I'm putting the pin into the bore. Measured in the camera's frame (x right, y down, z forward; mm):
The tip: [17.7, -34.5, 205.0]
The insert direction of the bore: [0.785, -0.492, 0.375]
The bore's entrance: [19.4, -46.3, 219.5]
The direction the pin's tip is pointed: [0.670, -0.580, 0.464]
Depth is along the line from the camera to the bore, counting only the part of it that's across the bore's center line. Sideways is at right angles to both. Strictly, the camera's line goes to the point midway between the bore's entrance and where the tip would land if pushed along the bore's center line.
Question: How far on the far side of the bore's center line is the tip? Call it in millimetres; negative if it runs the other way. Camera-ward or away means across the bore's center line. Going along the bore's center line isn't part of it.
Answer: -11.6

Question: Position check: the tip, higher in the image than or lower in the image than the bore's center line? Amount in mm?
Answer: Lower, 7.6 mm

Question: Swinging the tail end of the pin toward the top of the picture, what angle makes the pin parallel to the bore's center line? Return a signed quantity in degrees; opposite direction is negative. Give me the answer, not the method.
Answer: 7

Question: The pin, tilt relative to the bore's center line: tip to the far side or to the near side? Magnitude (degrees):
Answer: Far side, 7°
